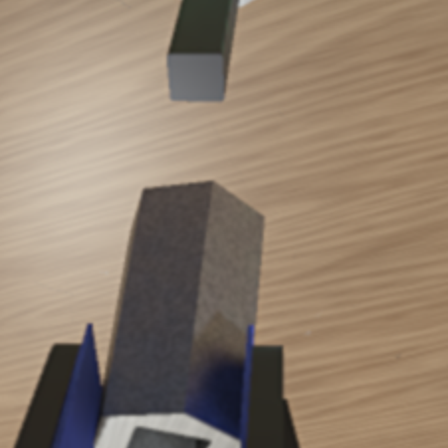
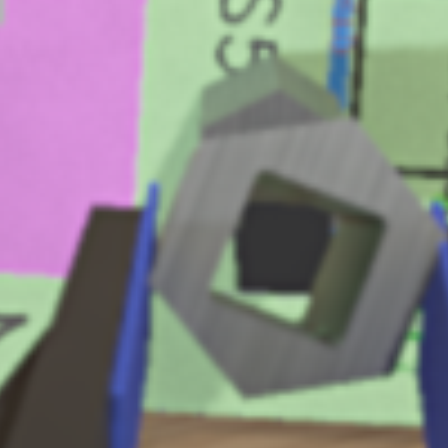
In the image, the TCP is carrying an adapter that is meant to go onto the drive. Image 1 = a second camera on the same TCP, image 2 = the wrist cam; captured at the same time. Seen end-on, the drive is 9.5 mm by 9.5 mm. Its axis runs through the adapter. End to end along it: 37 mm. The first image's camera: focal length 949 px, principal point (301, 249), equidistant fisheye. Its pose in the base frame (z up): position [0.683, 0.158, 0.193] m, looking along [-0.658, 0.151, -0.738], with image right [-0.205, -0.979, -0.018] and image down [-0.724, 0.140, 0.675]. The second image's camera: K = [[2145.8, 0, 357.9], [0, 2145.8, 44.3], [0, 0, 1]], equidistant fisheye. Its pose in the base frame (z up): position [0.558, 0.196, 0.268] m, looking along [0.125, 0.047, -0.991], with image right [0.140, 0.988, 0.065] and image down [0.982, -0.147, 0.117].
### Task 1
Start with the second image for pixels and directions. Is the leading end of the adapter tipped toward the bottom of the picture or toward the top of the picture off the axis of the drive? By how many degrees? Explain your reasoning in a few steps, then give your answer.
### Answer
Leading end at (267, 248)
30 mm back along its center line: (292, 256)
If it were straight, that would be at (276, 335)
The difference has a component of 77.0 px toward the top of the picture
At about 13.43 px/mm, that's 77.0 / 13.43 = 5.7 mm
Its rear end leans asin(5.7 / 30) = 11° that way, so its leading end points toward the bottom of the picture
Answer: down, 11°
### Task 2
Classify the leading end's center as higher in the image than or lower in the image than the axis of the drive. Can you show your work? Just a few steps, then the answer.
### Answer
Leading end at (267, 248), drive at (284, 249)
Gap along the axis ≈ 29.8 mm
Pushed straight on, it lands at (260, 185)
Its miss has a component of 63.7 px toward the top of the picture
Scale that way ≈ 9.79 px/mm
Offset = 63.7 / 9.79 = 6.5 mm
Answer: higher
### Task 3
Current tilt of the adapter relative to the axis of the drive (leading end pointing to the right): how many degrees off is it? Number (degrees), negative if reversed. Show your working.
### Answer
Leading end at (267, 248)
30 mm back along its center line: (292, 256)
If it were straight, that would be at (276, 335)
The difference has a component of 16.4 px to the right
At about 13.83 px/mm, that's 16.4 / 13.83 = 1.2 mm
Its rear end leans asin(1.2 / 30) = 2° that way, so its leading end points to the left
Answer: -2
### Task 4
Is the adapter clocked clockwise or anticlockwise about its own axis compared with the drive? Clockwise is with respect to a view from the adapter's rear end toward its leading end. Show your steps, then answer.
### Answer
Across its leading end, its midline runs from (225, 355) to (308, 142)
Matched to the drive, that would run from (260, 363) to (273, 134)
So it's rolled about 18° clockwise
Answer: clockwise
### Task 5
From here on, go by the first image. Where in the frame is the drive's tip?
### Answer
(195, 78)
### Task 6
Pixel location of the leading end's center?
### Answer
(196, 221)
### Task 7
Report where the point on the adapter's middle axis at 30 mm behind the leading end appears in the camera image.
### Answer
(172, 402)
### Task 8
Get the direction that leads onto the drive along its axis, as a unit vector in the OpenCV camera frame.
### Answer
[0.02, -0.68, 0.74]
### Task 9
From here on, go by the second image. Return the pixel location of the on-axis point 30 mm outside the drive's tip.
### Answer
(295, 322)
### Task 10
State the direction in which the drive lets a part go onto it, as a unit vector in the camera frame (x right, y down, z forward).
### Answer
[-0.06, -0.12, 0.99]
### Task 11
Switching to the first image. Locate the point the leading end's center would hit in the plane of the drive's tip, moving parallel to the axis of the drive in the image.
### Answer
(214, 109)
